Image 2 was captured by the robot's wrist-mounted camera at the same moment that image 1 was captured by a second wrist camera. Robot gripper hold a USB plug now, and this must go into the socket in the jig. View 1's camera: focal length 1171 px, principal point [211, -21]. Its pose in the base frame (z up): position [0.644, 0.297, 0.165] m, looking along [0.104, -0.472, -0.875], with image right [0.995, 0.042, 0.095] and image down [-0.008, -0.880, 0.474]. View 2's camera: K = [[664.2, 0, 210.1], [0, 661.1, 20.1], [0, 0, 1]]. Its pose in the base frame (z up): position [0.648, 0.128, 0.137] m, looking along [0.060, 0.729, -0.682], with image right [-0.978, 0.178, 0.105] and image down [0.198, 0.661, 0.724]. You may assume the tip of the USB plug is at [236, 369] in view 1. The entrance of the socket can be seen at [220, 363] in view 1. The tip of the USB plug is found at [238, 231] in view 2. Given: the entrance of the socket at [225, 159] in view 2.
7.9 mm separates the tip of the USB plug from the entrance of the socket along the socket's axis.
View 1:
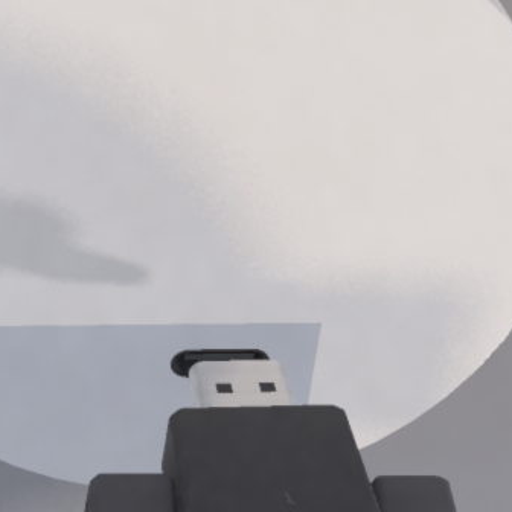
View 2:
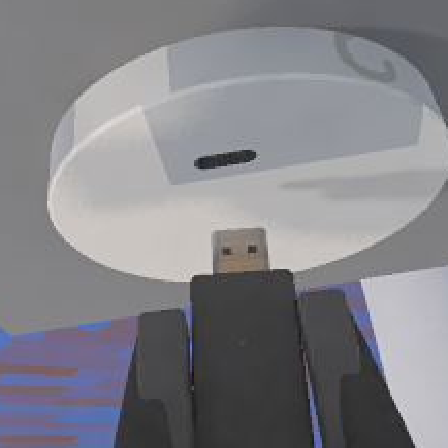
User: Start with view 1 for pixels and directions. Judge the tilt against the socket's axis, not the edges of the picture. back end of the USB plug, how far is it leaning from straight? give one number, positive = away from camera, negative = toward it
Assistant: -2°

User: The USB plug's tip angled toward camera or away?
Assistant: away

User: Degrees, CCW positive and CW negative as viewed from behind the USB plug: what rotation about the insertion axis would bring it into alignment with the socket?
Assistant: 4°

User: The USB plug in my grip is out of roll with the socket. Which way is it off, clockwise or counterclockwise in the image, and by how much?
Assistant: Clockwise, by 4°.

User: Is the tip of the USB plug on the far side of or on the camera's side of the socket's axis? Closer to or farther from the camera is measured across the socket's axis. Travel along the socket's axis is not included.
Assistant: camera's side

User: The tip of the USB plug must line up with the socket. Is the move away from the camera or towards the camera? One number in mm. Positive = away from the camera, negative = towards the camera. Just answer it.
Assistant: 7.4
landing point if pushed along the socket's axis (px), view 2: [231, 184]
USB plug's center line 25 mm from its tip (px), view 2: [252, 426]
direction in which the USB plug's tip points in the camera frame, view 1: [-0.16, -0.43, 0.89]
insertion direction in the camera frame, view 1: [-0.10, -0.47, 0.88]
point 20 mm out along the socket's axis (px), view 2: [244, 295]

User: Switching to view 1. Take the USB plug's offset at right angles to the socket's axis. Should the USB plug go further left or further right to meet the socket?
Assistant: left
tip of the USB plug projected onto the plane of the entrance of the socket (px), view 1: [226, 303]
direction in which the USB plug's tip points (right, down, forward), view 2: [-0.04, -0.76, 0.64]
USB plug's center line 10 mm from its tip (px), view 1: [260, 464]

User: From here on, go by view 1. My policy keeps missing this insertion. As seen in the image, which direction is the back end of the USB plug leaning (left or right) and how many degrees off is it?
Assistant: Right, 4 degrees

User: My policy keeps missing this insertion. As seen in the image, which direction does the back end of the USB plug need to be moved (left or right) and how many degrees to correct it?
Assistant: Left, 4 degrees

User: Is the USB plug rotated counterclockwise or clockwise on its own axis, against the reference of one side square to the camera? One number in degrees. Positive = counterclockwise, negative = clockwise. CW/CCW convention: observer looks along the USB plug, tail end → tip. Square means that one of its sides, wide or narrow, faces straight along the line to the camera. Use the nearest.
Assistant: -19
